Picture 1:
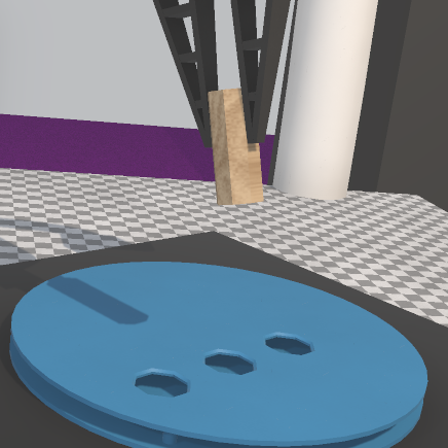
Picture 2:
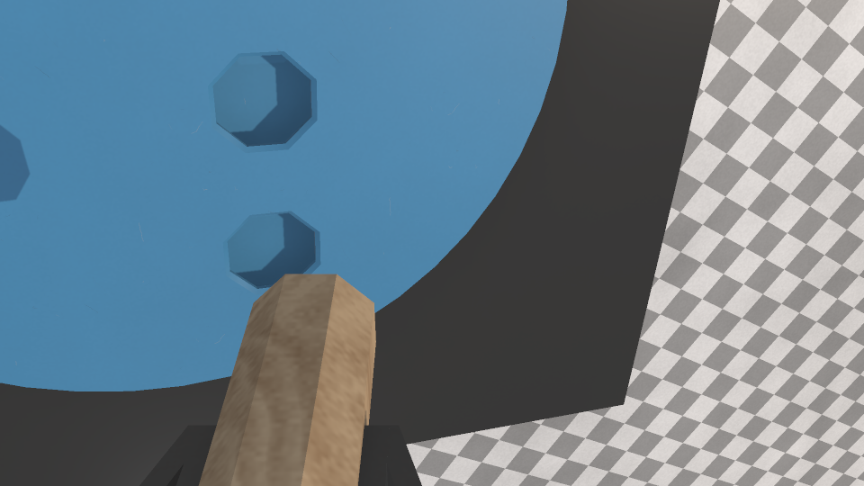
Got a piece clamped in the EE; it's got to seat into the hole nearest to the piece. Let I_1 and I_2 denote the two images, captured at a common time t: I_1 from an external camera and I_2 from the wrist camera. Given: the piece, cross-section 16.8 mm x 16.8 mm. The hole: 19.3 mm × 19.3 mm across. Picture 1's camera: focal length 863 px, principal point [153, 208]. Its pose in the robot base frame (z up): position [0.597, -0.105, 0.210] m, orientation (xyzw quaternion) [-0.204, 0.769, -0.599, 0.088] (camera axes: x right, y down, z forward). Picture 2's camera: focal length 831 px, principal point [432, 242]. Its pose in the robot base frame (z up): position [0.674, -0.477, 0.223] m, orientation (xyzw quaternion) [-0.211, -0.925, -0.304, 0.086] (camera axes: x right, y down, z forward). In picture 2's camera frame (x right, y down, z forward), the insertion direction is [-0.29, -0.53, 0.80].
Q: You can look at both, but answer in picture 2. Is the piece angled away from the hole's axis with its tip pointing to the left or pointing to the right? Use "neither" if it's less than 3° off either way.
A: right

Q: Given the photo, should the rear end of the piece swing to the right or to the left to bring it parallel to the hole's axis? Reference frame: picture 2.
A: right

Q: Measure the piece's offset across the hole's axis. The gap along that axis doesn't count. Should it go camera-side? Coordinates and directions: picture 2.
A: Yes.

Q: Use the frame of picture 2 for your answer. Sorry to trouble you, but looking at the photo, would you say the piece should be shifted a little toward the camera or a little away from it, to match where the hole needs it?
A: toward

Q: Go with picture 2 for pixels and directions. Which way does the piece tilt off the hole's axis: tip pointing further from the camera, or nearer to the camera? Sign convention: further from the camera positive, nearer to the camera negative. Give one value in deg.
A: 3

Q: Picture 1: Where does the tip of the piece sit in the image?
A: [240, 202]

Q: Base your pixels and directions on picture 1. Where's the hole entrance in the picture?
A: [229, 361]

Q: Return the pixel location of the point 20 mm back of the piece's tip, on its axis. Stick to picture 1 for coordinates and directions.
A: [235, 149]

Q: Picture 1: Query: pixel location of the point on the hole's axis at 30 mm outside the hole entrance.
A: [239, 290]

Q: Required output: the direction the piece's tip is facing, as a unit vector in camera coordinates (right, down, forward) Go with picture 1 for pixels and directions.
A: [0.09, 0.99, 0.06]

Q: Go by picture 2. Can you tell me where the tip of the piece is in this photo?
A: [315, 322]

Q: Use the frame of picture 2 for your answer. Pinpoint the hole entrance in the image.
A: [264, 103]

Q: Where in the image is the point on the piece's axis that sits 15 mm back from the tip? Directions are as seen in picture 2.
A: [301, 396]

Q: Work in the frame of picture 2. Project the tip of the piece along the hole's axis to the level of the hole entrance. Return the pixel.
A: [259, 129]

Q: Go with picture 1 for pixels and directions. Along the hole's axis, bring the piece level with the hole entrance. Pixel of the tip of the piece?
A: [217, 363]

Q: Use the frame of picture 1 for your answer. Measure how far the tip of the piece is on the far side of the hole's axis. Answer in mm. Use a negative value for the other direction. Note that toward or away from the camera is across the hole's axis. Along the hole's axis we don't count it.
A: -3.4

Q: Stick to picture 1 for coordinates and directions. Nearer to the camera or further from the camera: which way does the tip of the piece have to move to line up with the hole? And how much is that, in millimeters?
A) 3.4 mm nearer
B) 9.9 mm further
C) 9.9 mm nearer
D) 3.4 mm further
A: D
